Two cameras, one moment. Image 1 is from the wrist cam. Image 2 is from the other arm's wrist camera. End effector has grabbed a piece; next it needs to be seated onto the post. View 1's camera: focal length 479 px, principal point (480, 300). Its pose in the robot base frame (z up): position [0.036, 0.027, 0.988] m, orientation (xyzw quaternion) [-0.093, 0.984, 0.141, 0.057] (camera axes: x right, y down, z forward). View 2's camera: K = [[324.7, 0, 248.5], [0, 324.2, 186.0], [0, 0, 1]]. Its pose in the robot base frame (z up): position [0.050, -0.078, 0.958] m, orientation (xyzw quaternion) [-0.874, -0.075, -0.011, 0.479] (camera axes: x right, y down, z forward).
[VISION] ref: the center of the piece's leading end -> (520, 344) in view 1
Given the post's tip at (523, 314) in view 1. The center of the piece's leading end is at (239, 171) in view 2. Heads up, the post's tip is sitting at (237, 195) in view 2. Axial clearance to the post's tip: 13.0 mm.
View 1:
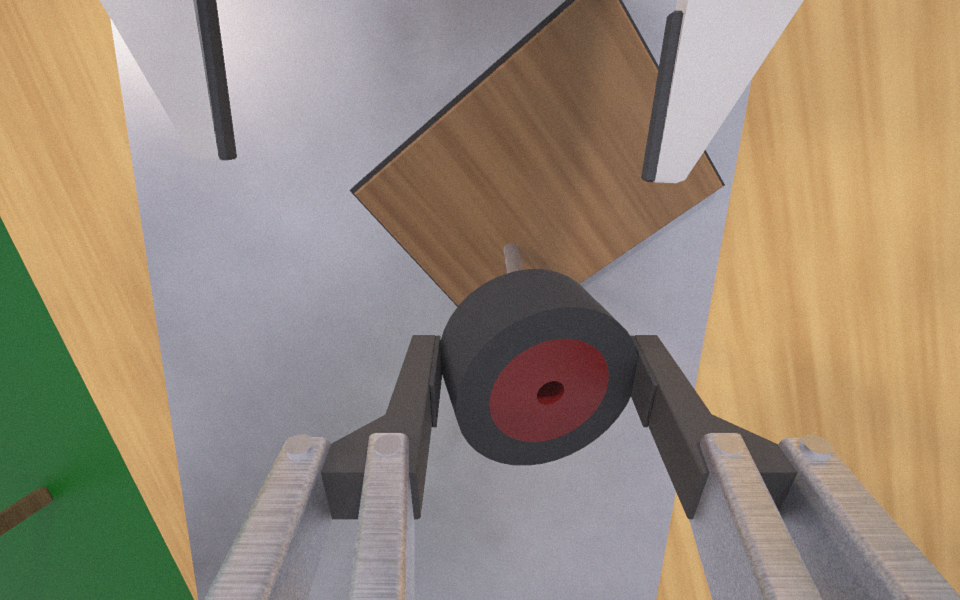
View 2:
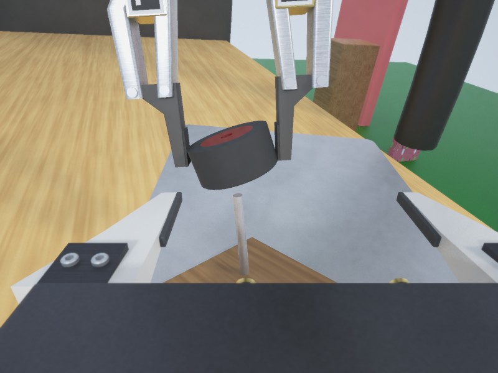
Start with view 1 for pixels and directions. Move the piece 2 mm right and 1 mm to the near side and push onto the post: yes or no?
No. Swing the piece's rear end 14° left and 4° to the near side, pivoting on its leading end. Then make that move, and push it straight on.
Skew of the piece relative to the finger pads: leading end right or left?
left
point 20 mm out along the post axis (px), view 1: (531, 353)
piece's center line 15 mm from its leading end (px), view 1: (541, 378)
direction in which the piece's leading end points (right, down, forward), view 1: [-0.26, -0.45, 0.85]
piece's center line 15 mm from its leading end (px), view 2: (230, 145)
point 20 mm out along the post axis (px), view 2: (234, 160)
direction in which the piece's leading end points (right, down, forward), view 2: [0.31, 0.88, 0.35]
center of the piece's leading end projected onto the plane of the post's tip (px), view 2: (241, 193)
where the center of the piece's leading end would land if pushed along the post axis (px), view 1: (516, 319)
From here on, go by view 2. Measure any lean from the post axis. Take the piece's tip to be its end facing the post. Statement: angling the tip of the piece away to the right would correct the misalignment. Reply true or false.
false
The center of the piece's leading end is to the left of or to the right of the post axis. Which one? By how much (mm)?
2 mm right
